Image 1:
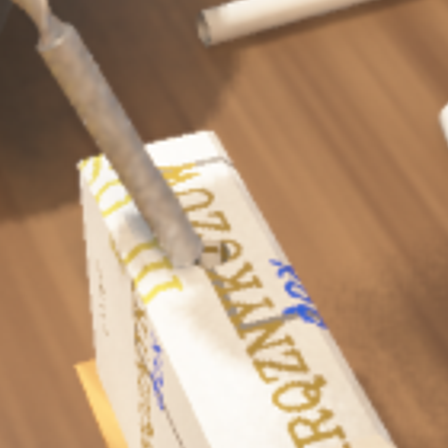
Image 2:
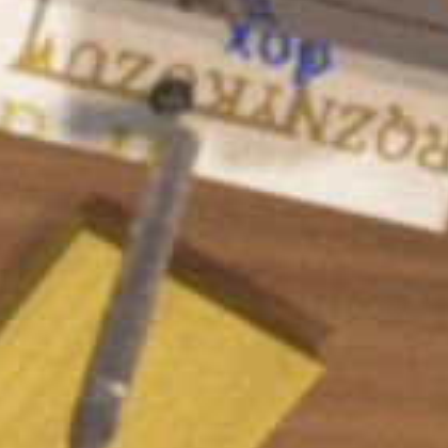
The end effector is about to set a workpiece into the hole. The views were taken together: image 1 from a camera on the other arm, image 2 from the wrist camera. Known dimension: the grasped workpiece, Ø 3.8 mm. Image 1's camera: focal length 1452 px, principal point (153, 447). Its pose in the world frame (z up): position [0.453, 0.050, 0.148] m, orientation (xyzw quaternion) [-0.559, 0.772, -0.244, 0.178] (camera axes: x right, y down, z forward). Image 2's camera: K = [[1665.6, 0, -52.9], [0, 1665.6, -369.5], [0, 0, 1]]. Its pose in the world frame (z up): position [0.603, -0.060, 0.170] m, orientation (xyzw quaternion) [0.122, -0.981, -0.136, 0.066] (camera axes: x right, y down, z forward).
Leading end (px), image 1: (188, 256)
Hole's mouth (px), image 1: (208, 253)
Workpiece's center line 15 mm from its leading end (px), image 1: (116, 138)
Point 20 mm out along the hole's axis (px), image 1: (208, 90)
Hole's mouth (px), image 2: (171, 96)
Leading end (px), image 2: (182, 136)
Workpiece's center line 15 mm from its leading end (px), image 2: (140, 271)
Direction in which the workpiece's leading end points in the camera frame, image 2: [0.34, -0.52, 0.78]
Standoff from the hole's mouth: 1.8 mm
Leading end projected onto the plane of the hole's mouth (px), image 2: (179, 125)
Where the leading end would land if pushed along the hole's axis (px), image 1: (189, 269)

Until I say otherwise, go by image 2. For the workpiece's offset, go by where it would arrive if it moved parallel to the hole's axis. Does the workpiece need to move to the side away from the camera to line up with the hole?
No

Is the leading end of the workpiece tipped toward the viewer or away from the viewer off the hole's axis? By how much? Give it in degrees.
13 degrees toward

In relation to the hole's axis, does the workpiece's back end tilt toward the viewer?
No

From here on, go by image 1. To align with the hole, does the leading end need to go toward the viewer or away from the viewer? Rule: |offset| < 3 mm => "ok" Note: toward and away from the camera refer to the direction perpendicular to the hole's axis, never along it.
ok
